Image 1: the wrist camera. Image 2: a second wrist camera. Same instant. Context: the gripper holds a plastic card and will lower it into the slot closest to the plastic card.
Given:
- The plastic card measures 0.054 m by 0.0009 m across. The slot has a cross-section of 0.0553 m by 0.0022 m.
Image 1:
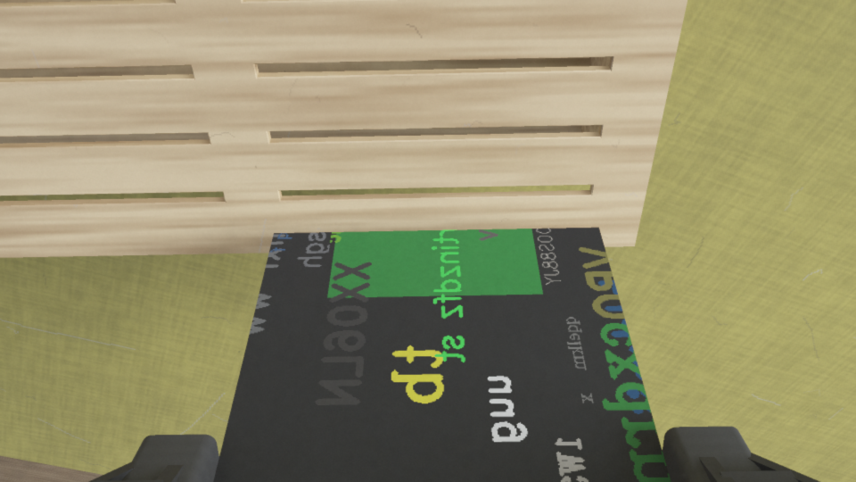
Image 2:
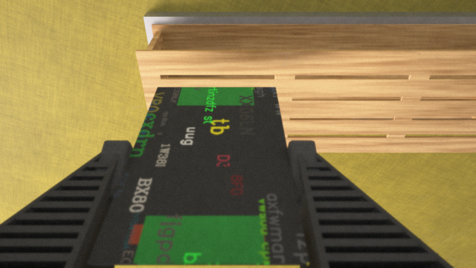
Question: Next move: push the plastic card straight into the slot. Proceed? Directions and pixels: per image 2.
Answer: Yes. It's lined up and straight, so guide it straight in.
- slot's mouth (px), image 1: (435, 193)
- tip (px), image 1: (436, 231)
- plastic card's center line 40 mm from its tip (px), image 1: (439, 436)
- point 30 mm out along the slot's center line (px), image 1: (437, 316)
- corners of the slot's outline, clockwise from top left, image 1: (279, 191), (591, 185), (590, 195), (281, 201)
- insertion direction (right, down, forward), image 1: [0.00, -0.65, 0.76]
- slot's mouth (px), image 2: (217, 77)
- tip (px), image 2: (216, 87)
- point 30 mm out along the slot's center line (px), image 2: (214, 112)
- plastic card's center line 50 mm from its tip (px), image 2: (208, 162)
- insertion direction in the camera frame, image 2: [0.00, -0.62, 0.79]
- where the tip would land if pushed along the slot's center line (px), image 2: (217, 76)
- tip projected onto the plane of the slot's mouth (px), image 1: (435, 194)
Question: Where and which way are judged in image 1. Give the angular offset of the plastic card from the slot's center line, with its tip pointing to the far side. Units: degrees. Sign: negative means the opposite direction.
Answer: -0.1
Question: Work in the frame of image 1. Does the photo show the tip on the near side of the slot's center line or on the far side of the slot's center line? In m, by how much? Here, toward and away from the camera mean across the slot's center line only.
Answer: far side, 0.0002 m
